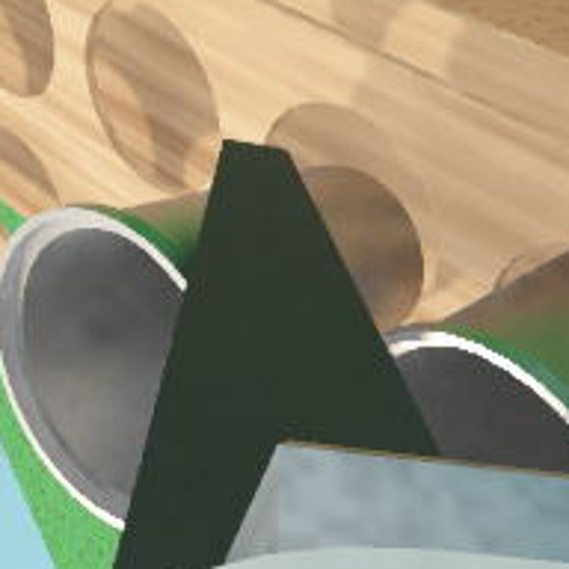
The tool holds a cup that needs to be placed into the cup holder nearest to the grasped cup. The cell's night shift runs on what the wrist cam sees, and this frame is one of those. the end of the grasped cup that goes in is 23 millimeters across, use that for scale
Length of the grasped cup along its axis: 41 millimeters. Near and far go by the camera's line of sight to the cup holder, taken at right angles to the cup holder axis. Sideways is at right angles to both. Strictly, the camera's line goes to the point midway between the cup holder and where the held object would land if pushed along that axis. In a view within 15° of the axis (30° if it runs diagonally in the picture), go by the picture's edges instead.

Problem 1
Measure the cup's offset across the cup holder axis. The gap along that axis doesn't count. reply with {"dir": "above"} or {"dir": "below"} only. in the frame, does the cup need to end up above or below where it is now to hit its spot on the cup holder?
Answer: {"dir": "above"}

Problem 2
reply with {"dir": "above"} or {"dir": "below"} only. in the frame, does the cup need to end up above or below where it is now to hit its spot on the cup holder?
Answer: {"dir": "above"}

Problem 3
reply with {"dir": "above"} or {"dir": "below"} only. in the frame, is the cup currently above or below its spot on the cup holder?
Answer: {"dir": "below"}

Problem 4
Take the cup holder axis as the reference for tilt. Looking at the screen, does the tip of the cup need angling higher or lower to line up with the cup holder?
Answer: Higher

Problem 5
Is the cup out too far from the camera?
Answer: No

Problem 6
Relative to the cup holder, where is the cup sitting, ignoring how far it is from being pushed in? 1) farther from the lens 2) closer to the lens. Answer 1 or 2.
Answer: 2

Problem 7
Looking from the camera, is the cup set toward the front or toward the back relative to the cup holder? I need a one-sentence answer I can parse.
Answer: It is set toward the front.

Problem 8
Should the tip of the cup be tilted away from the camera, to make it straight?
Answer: No

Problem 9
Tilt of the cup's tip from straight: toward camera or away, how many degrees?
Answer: Away, 11°
